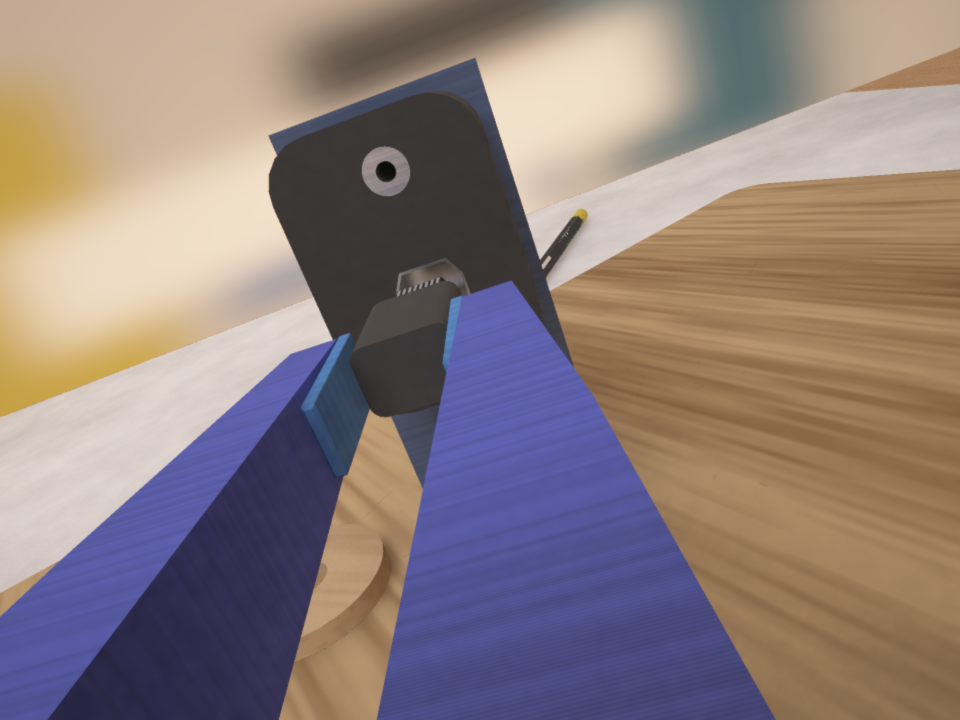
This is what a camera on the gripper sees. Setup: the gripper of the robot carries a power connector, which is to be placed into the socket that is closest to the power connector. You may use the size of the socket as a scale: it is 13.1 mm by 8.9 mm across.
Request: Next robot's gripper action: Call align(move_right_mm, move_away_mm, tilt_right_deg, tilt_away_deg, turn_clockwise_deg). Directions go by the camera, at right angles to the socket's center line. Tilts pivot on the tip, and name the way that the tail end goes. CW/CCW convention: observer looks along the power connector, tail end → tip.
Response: align(0.1, 0.0, 0, 0, 0)
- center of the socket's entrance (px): [431, 288]
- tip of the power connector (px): [427, 304]
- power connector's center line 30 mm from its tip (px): [412, 366]
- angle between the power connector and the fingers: 0°
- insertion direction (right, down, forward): [0.00, -0.37, 0.93]
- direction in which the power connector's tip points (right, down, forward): [0.00, -0.37, 0.93]
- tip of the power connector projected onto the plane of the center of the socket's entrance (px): [430, 288]
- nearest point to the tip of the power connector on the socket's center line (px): [427, 304]
